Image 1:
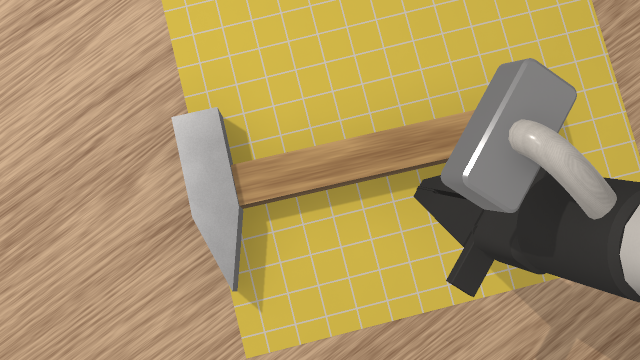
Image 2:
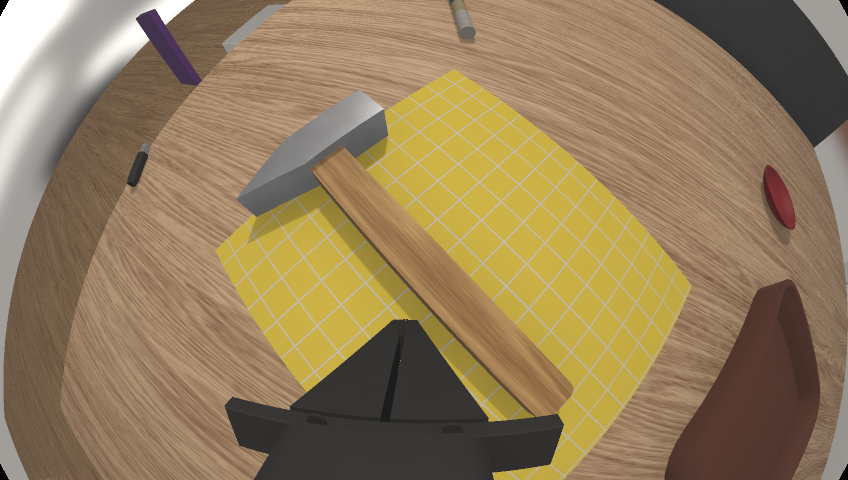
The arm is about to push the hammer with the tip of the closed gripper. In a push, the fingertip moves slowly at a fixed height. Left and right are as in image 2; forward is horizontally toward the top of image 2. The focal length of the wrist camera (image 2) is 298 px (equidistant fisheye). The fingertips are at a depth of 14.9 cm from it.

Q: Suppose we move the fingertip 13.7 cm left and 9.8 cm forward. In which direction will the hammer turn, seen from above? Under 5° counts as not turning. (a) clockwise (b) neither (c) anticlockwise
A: a
